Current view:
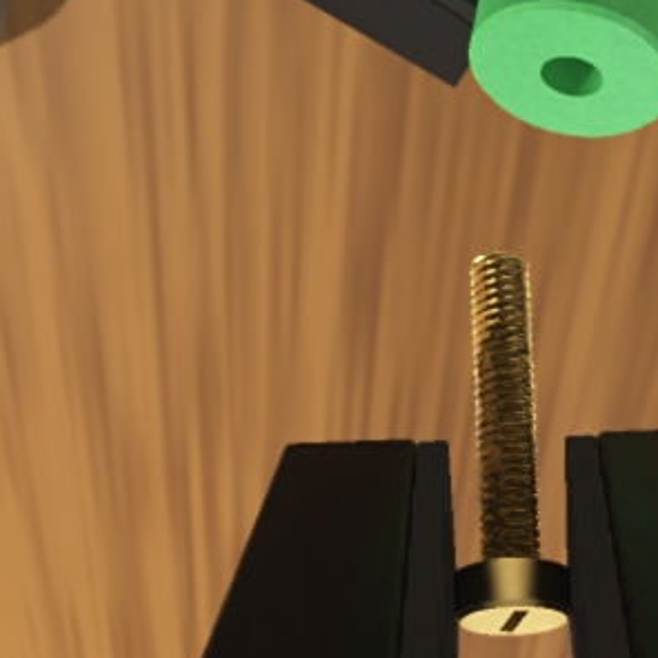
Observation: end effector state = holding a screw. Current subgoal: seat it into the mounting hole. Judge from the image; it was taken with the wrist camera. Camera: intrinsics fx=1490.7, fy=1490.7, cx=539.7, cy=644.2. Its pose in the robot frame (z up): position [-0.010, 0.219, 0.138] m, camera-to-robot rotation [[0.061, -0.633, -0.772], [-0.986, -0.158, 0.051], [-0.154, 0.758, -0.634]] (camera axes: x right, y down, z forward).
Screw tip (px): (499, 263)
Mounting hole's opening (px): (571, 76)
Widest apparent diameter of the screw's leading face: 57 px
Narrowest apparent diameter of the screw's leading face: 28 px
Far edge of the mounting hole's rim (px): (568, 95)
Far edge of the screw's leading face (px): (497, 277)
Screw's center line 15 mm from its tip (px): (507, 471)
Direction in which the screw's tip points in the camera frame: [-0.04, -0.97, 0.24]
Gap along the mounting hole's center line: 1.28 cm
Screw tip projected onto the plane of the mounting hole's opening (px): (531, 100)
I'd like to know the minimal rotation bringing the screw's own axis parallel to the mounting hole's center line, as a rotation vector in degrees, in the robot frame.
[-11, 0, -5]
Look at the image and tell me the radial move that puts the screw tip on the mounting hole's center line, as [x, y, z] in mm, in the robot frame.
[3.0, -2.9, 1.4]
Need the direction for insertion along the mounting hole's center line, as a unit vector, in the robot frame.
[0.42, 0.00, -0.91]
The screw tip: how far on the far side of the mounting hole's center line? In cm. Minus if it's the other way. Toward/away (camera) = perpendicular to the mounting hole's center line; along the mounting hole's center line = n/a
0.36
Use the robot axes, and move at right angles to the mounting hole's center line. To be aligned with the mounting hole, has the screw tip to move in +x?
Yes
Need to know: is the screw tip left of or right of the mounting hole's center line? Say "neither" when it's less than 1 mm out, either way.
Left
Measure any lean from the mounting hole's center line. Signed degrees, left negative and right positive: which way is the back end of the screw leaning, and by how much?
+12°
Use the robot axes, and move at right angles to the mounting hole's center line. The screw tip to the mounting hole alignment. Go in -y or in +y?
-y
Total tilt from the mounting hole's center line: 12°
